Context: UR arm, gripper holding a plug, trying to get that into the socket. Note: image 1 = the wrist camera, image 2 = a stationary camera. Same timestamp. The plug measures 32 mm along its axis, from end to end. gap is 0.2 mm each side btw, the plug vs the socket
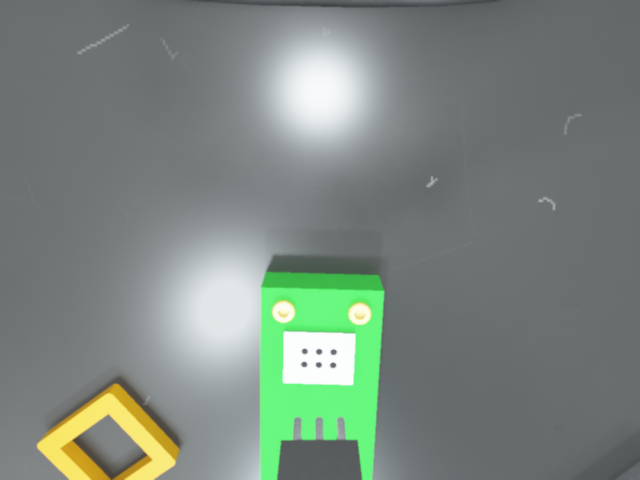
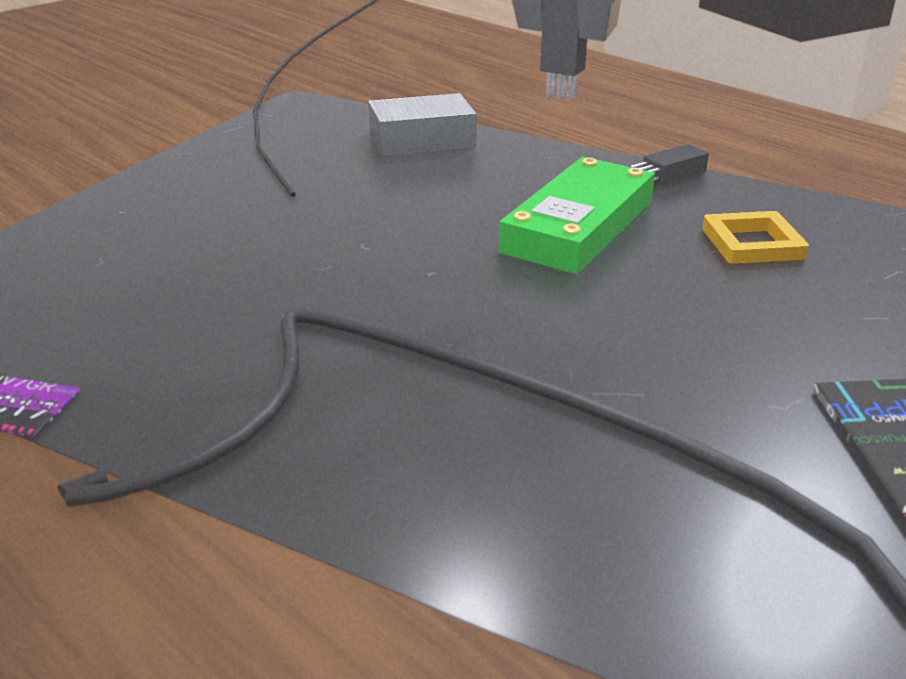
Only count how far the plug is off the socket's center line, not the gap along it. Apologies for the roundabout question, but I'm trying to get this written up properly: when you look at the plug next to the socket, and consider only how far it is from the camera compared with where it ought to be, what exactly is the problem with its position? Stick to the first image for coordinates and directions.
It's too close to the camera
